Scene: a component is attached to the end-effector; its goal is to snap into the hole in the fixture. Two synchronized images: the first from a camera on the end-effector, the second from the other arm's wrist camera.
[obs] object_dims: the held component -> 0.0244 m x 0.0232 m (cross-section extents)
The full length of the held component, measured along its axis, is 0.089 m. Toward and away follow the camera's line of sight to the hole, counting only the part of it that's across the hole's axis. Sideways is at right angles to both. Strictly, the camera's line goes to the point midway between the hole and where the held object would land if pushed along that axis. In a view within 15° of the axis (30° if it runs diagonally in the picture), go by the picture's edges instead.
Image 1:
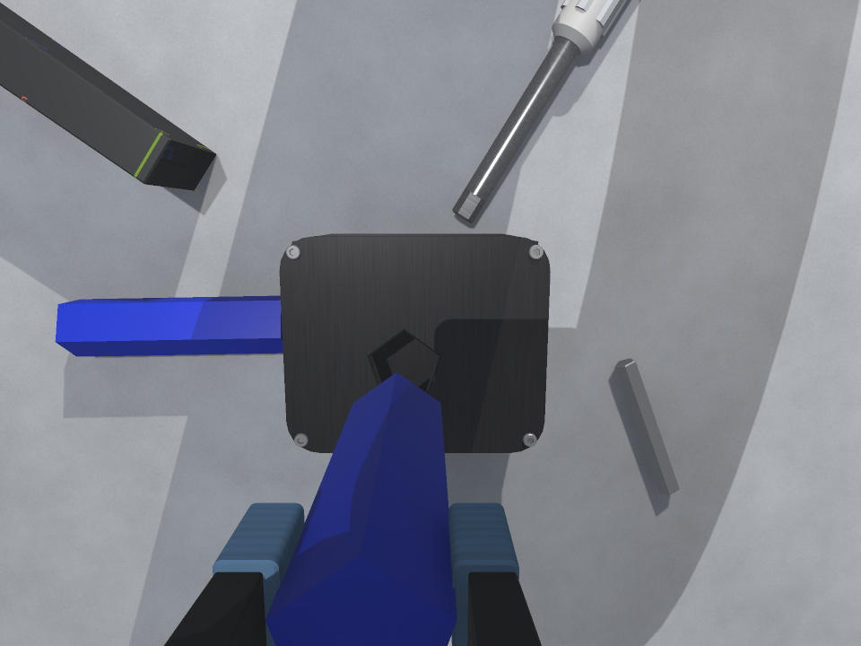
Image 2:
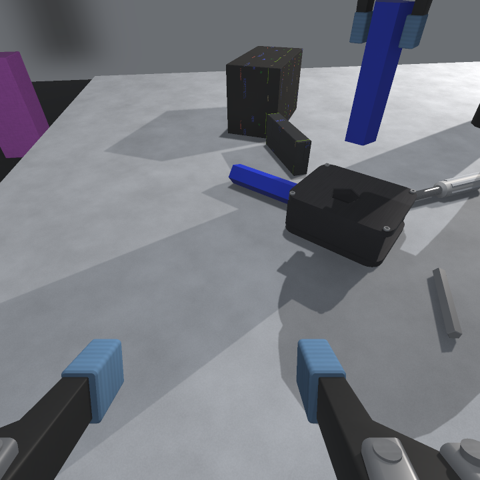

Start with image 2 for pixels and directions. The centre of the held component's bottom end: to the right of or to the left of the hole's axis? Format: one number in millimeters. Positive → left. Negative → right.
0.1

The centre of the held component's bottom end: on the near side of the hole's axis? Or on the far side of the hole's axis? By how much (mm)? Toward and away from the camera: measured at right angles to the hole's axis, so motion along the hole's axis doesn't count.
Near side, 0.5 mm

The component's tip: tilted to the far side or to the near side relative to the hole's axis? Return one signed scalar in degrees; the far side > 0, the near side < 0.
0.0

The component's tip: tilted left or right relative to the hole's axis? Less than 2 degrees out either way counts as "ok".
ok
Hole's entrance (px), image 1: [404, 367]
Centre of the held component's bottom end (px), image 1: [397, 416]
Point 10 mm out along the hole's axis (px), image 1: [403, 374]
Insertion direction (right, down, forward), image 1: [0.00, -0.18, 0.98]
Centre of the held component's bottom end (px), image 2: [358, 139]
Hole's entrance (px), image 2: [345, 194]
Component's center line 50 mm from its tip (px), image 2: [376, 70]
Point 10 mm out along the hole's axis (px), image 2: [347, 185]
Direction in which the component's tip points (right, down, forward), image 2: [0.01, 0.76, 0.65]
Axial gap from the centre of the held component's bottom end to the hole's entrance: 53.0 mm
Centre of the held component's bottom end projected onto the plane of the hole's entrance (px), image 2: [344, 195]
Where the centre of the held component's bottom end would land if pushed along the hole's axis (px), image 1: [404, 368]

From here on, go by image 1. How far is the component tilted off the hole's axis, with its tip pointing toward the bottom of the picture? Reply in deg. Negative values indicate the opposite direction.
0.0
